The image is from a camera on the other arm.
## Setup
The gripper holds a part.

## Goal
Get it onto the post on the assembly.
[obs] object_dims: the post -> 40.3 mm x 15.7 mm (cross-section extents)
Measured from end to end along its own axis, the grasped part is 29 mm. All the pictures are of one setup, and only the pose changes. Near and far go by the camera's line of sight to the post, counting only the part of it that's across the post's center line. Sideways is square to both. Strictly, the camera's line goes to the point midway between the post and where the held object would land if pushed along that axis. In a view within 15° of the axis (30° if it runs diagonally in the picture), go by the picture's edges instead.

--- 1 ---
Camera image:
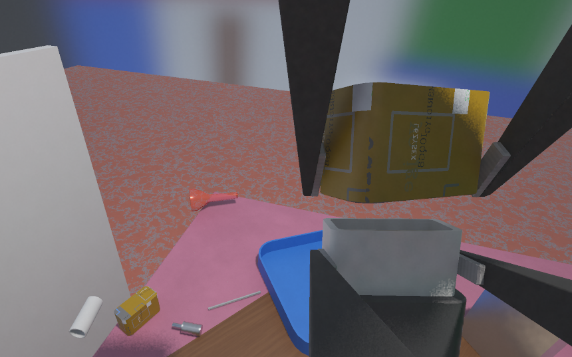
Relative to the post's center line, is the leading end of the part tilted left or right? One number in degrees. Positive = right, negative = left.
0
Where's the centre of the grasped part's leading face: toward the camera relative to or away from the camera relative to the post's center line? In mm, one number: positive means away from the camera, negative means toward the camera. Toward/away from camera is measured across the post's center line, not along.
-4.5
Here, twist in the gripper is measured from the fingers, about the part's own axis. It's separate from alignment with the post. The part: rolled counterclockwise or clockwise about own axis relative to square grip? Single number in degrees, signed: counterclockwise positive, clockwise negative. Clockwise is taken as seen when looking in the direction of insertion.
+23
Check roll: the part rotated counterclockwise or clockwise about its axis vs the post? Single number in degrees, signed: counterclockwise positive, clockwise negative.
+23
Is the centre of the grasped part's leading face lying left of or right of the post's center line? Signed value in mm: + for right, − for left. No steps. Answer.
+2.0
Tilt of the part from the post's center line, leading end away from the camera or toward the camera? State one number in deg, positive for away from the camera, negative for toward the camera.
0
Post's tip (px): (388, 224)

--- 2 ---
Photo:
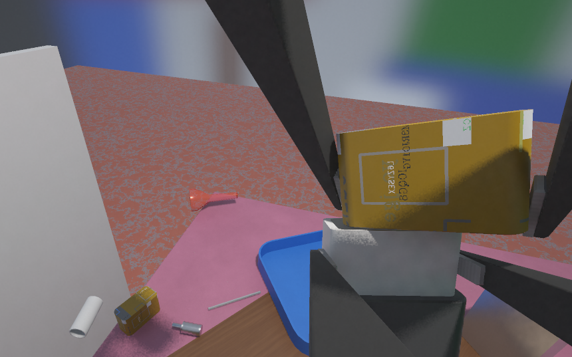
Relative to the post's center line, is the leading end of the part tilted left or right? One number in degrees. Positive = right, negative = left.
+6
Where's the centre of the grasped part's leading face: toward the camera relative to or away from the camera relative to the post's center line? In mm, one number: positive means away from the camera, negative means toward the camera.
-2.2
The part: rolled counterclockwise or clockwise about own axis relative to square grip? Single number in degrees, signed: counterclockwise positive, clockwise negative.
+5
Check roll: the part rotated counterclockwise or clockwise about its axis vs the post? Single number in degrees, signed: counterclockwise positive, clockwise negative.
-32
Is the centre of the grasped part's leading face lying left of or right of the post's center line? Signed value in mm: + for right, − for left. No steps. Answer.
+10.2
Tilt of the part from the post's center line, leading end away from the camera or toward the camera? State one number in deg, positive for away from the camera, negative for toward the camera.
+4
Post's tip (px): (388, 224)

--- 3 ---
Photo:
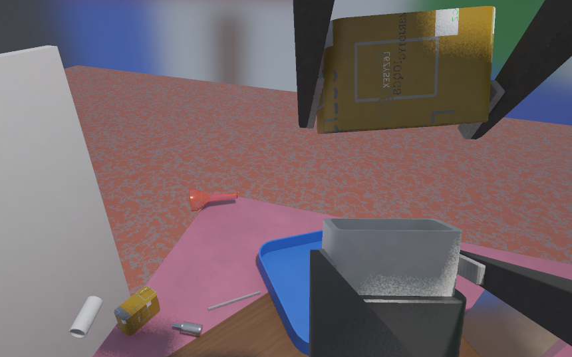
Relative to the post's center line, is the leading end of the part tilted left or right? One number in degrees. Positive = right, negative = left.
+3
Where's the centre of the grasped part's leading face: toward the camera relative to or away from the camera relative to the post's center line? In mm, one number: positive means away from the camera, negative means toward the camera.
+0.2
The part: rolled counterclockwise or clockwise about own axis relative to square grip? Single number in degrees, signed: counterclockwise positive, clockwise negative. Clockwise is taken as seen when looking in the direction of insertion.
0
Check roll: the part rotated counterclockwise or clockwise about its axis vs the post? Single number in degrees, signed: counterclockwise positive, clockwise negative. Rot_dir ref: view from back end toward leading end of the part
0
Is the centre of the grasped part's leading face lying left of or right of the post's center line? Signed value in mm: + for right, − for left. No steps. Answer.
-0.2
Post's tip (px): (388, 224)

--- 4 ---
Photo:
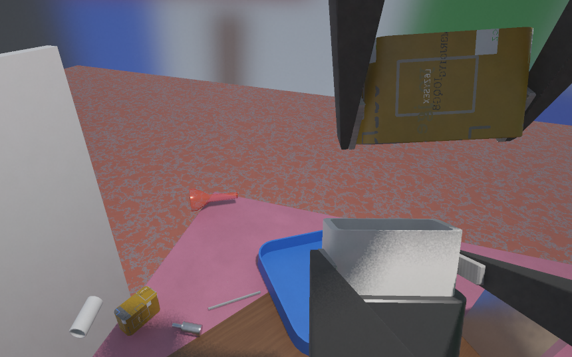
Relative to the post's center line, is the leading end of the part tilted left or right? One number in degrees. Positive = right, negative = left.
+2
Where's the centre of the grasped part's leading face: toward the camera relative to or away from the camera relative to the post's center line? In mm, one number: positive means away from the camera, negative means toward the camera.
+8.4
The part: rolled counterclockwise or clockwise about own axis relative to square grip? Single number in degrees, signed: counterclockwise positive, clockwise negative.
0
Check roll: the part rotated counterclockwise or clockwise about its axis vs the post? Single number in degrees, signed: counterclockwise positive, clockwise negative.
0
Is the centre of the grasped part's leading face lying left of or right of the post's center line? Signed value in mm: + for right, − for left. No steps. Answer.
+9.8
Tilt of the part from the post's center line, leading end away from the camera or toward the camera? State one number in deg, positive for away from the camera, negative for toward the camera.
+1
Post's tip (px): (388, 224)
